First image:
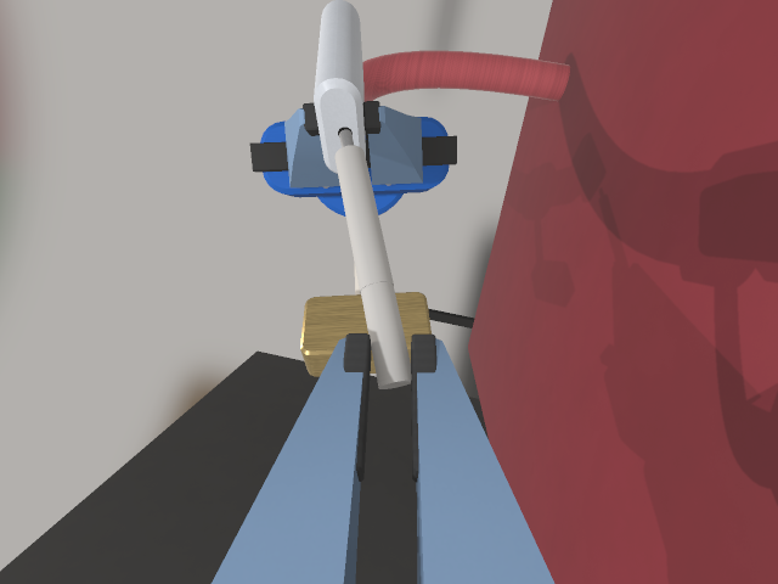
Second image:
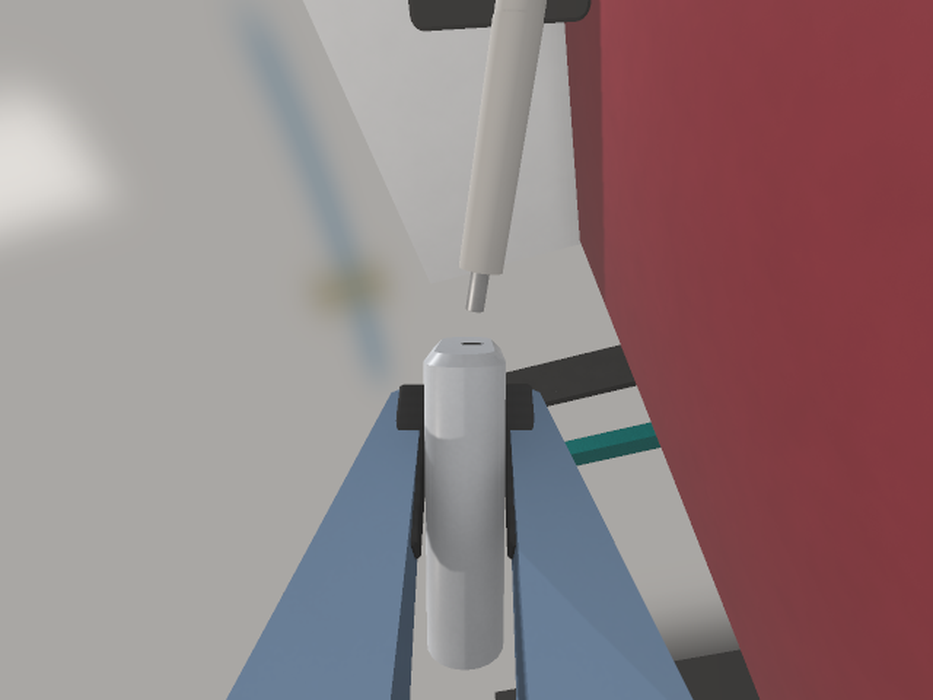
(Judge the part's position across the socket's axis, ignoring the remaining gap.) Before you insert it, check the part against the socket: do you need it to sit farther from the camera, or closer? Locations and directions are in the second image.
Closer
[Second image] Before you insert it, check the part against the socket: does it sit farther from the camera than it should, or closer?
Farther
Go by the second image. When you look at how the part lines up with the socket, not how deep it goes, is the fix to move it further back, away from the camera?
No
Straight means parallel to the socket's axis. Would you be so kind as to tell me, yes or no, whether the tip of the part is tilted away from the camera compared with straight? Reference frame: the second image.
Yes
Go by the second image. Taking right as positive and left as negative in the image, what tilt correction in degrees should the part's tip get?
8°
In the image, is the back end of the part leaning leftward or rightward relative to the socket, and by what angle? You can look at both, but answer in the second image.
Rightward, 8°
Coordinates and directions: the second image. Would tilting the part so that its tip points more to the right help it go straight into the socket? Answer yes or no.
yes
